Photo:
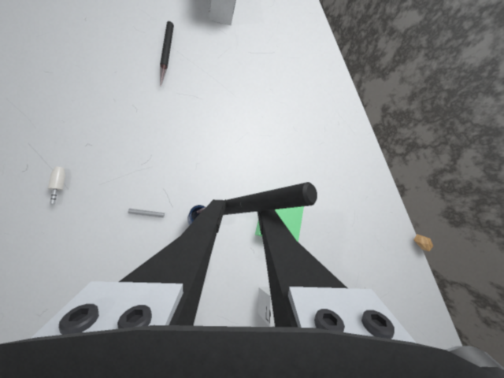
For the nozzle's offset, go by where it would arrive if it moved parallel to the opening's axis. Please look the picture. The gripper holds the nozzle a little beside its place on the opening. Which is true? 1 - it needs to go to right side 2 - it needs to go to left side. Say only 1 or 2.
1
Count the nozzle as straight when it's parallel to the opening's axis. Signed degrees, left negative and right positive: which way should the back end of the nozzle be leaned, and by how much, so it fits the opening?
-23°
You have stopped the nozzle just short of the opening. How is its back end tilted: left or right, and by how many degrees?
Right, 23°
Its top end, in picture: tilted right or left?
right
